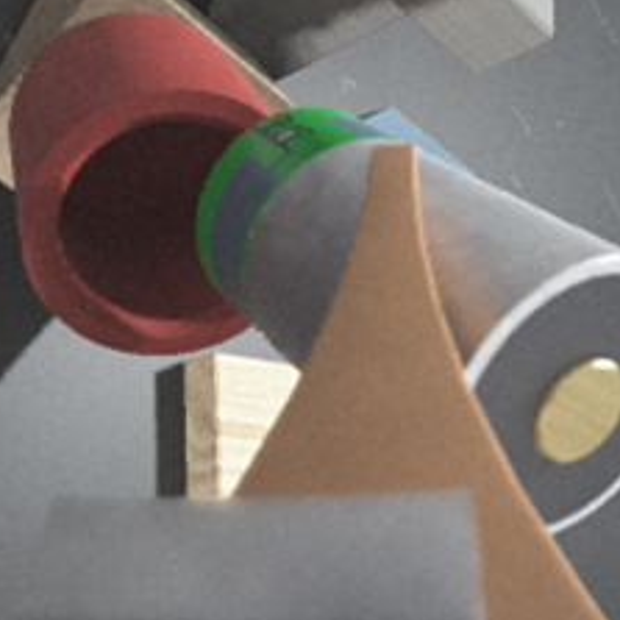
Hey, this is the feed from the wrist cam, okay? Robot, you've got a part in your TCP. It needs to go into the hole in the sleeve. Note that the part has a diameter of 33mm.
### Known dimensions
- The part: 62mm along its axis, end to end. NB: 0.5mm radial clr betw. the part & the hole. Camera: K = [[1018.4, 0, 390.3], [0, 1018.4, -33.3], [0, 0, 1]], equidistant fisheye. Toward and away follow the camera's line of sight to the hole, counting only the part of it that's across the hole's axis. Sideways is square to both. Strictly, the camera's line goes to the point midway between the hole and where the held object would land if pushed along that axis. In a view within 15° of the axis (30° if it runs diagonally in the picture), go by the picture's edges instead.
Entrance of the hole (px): (172, 231)
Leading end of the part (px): (300, 214)
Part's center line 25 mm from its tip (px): (389, 279)
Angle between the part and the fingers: 33 deg
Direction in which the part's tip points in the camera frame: [-0.52, -0.13, 0.84]
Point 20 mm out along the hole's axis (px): (203, 302)
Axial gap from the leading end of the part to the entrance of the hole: 5.0 mm
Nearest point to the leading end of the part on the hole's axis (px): (179, 247)
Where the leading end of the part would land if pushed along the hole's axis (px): (290, 199)
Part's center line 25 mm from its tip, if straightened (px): (361, 301)

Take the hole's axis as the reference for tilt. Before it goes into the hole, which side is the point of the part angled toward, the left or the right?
It's angled toward the left.

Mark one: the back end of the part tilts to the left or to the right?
right
